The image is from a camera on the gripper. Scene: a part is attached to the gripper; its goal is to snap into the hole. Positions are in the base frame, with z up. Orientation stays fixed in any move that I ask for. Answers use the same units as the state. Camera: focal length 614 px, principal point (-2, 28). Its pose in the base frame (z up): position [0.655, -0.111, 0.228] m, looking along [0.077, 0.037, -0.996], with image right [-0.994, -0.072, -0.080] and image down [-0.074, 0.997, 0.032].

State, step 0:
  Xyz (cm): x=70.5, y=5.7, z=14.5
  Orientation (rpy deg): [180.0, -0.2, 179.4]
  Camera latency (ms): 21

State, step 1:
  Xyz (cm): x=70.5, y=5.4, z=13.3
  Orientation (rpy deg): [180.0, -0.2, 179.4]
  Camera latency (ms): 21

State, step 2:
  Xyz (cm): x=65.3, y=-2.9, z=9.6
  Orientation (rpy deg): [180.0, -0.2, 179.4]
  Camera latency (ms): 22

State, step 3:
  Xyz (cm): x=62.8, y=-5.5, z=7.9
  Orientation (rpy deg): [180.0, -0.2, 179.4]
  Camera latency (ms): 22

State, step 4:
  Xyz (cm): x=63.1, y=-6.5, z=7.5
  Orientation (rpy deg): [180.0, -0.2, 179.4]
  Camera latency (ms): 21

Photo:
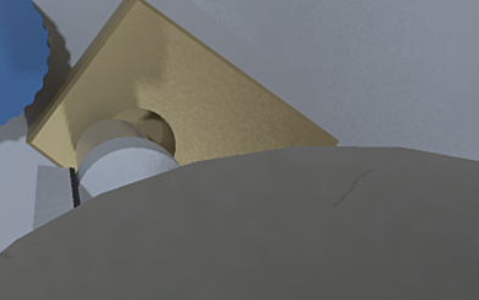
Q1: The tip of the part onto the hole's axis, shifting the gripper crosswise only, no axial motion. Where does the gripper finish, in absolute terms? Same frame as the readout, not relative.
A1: x=62.3, y=-6.8, z=7.5

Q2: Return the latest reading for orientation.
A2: [180.0, -0.2, 179.4]
